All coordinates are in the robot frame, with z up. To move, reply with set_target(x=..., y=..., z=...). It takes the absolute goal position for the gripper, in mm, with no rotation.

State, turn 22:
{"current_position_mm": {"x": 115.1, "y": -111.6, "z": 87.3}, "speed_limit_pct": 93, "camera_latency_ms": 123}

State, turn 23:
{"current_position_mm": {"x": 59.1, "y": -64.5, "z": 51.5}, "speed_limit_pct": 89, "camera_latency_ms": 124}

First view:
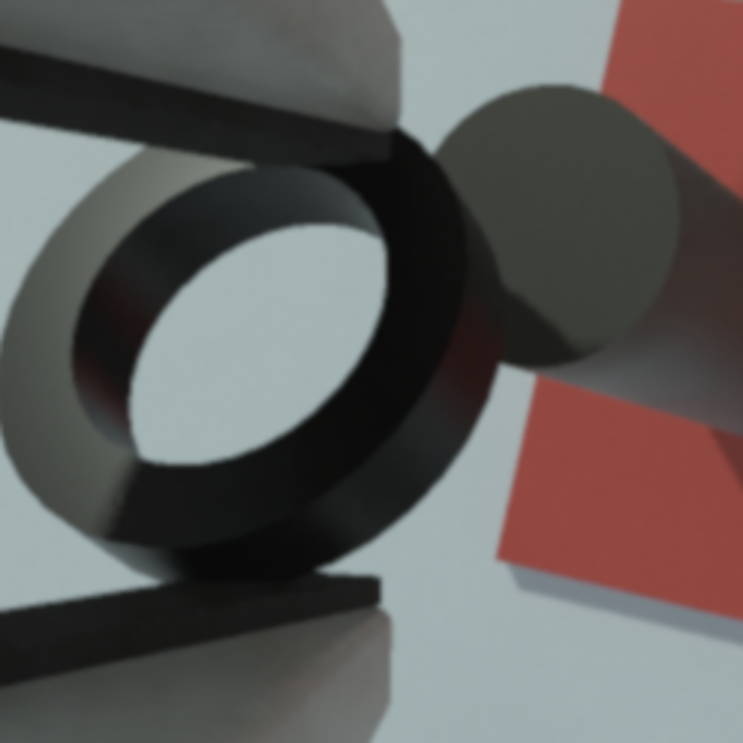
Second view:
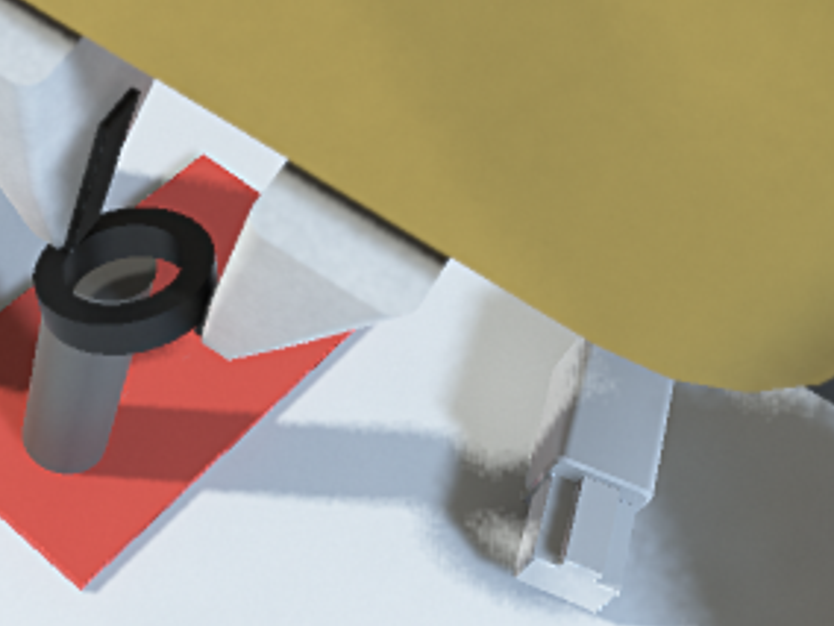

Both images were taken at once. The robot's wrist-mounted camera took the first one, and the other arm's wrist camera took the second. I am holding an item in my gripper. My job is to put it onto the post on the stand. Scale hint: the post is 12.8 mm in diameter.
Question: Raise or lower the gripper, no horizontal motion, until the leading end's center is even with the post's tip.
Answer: set_target(x=59.1, y=-64.5, z=44.6)
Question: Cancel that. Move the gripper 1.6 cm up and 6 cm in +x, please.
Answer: set_target(x=119.1, y=-64.5, z=67.5)
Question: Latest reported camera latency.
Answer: 124 ms
